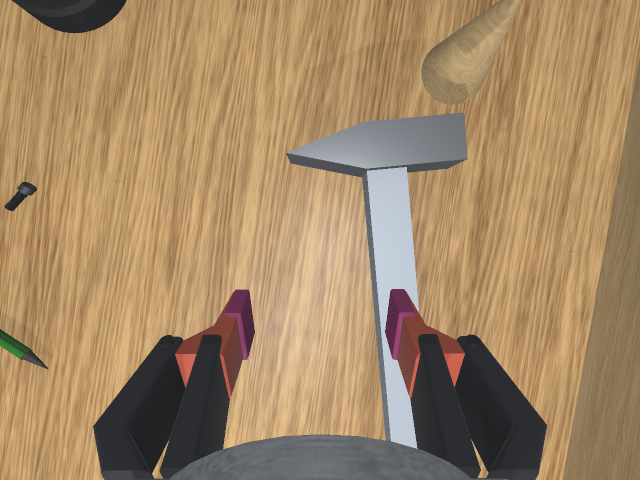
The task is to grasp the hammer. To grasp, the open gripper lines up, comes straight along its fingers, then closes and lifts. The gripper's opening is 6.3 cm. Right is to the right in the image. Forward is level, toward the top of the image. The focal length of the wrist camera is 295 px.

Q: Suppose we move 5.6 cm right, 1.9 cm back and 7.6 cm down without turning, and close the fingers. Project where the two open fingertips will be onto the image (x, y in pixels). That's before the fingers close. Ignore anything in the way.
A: (354, 309) and (440, 309)

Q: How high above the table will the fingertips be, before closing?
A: 1.6 cm

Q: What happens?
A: It swings in the fingers, since they grip too far from its center of mass.

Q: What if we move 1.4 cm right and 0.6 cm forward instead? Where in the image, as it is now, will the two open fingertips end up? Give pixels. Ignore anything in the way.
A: (282, 298) and (417, 297)

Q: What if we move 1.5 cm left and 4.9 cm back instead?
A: (221, 413) and (355, 413)
